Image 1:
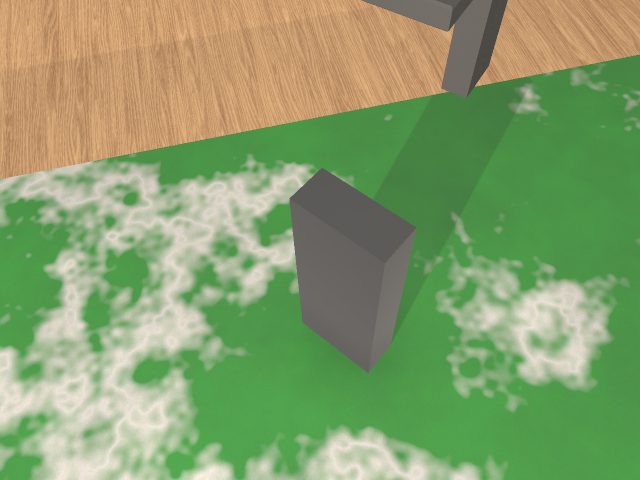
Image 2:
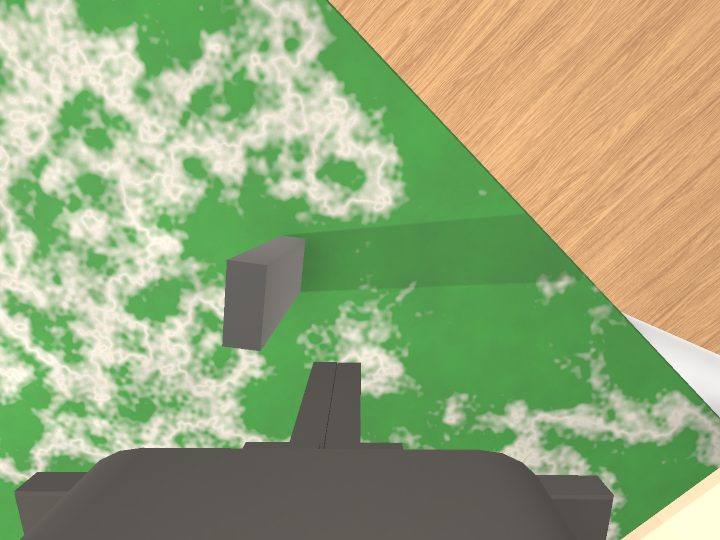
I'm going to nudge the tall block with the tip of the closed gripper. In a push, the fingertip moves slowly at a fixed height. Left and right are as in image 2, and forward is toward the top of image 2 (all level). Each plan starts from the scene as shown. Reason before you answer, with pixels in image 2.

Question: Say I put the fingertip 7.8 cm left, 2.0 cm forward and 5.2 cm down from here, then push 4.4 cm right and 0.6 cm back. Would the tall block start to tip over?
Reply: Center of mass: (273, 280)
Path: (200, 289) to (281, 300)
The push is 9.5 cm up, and the edge of the base is 1.0 cm past the center of mass.
Tipping takes table friction over about 0.1, and most tables have more.
Answer: Yes.

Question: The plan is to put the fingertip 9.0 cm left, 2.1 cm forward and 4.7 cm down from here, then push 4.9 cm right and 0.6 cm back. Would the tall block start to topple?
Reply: Center of mass: (273, 280)
Path: (173, 289) to (265, 301)
The push is 10.0 cm up, and the edge of the base is 1.0 cm past the center of mass.
Tipping takes table friction over about 0.1, and most tables have more.
Answer: Yes.
